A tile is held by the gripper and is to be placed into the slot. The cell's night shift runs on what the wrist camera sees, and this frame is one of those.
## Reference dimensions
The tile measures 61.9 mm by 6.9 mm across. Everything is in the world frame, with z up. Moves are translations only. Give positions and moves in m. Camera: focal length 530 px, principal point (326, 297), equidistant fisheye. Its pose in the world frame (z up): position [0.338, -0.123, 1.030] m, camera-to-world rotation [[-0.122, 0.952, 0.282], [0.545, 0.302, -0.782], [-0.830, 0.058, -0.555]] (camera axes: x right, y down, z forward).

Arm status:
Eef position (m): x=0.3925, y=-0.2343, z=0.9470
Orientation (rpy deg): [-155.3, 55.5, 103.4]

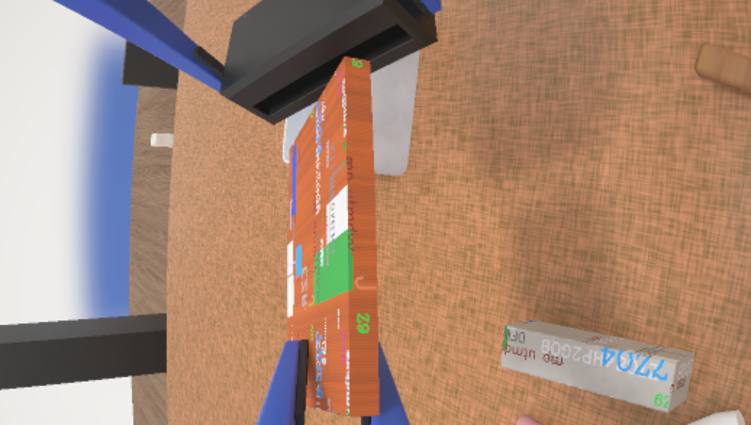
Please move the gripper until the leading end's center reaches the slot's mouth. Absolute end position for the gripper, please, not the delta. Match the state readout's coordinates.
x=0.3798, y=-0.2416, z=0.9432
